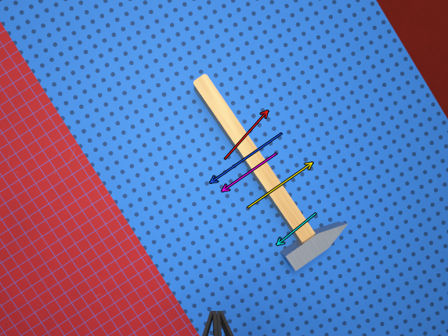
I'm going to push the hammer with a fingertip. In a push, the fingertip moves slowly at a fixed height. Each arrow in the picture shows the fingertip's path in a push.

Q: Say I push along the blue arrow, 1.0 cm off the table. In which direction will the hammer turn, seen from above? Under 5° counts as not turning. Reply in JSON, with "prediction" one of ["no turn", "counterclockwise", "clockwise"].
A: {"prediction": "counterclockwise"}
